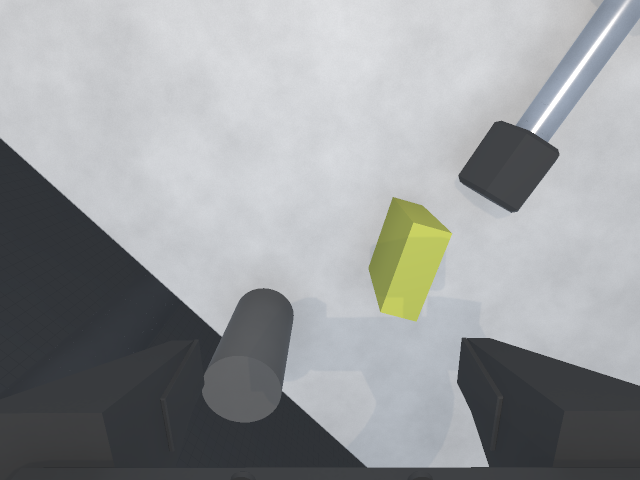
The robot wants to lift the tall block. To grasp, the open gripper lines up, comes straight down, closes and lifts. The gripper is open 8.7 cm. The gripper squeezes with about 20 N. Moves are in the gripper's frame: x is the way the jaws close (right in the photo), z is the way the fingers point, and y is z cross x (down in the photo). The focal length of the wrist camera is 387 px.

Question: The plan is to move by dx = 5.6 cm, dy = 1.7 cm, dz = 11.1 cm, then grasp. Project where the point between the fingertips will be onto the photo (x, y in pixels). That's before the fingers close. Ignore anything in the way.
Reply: (418, 275)

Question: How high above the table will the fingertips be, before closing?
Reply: 8.0 cm

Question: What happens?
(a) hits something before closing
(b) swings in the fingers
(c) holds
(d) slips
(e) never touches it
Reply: e

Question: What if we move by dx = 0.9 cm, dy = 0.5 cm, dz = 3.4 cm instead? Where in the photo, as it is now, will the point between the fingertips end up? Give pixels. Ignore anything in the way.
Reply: (349, 321)

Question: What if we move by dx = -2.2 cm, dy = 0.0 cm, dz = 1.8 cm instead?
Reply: (270, 333)
